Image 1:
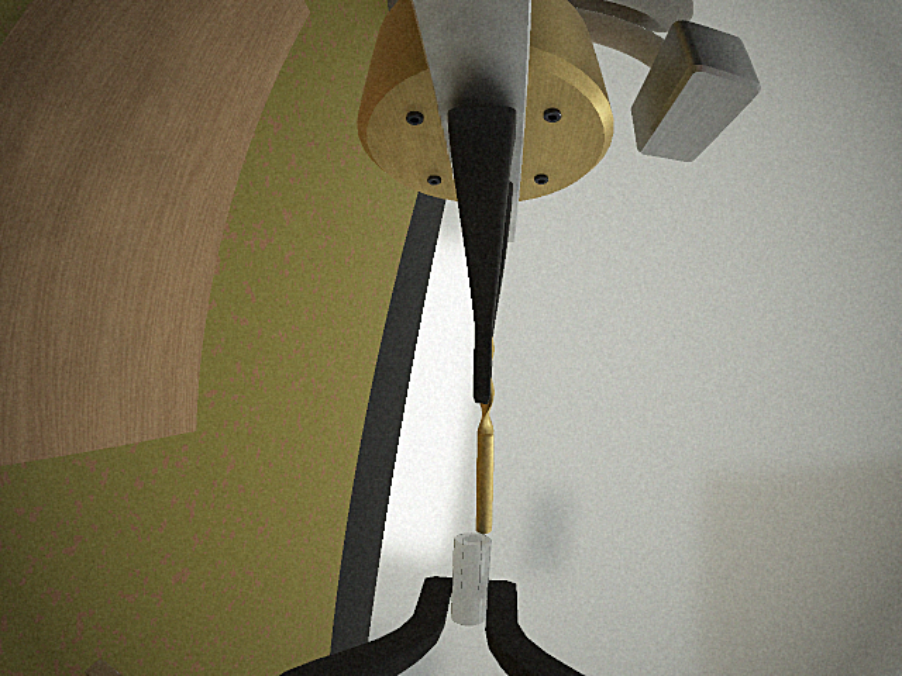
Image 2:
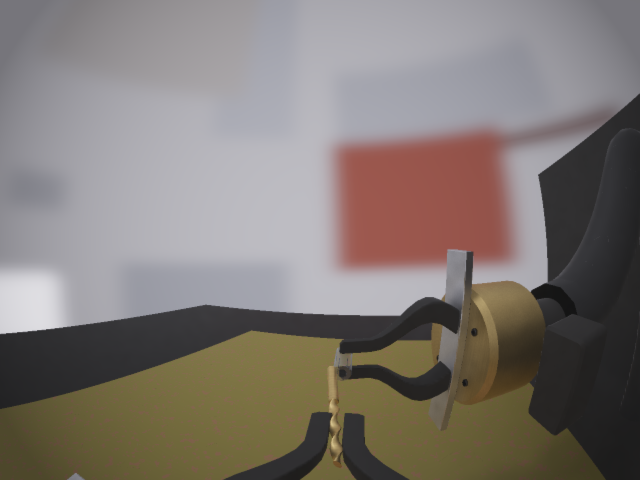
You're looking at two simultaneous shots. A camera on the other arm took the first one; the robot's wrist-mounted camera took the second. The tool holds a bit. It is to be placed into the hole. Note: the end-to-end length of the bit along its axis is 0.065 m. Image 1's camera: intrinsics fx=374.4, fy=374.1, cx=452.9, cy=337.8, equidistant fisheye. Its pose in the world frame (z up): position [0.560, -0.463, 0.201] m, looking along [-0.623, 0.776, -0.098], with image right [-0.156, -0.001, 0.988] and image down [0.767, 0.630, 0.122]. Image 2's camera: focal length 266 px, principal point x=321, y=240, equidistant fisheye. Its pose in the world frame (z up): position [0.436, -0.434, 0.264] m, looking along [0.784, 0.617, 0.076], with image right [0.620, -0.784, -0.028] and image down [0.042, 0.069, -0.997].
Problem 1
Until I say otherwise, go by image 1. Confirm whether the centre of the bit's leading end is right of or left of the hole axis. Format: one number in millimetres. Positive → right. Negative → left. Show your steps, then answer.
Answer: Leading end at x=483, y=531, hole at x=472, y=538
Gap along the axis ≈ 0.4 mm
Pushed straight in, it lands at x=483, y=532
Its miss has a component of 10.7 px right
Scale that way ≈ 3.66 px/mm
Offset = 10.7 / 3.66 = 2.9 mm
Answer: 2.9

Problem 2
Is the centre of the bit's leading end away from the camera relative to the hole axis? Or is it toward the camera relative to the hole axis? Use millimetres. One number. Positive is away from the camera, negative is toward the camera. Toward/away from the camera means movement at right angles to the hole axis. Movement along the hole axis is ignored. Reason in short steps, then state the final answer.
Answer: Image 1: leading end at x=483, y=531, hole at x=472, y=538
Image 2: leading end at x=331, y=368, hole at x=341, y=373
Let g be the gap along the axis, d the offset away from image 1's camera, and s the offset to the right in image 1
s ≈ 2.9 mm
In image 1 it looks 2.3 mm out along the axis: 0.92 g + 0.38 d - 0.01 s = 2.3
In image 2 it looks -5.5 mm across the axis (right is positive): -0.99 d - 0.1 s = -5.5
Solving: g = 0.4 mm, d = 5.3 mm
Answer: 5.3

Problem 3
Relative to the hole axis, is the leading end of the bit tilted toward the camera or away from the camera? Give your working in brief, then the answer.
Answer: If it were straight, the bit would be seen about 69° from end-on
It's seen about 62° from end-on
Its back end leans 69 - 62 = 7° toward the camera, so its leading end points away from the camera
Answer: away
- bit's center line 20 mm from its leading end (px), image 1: x=485, y=465
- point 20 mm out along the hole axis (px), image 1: x=475, y=468
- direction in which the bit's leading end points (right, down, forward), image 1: [0.00, 1.00, -0.03]
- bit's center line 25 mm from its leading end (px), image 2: x=333, y=396
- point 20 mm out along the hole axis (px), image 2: x=339, y=394
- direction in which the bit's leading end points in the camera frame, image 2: [0.01, -0.05, 1.00]
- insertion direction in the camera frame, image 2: [0.12, -0.03, 0.99]
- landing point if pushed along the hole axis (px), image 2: x=331, y=368
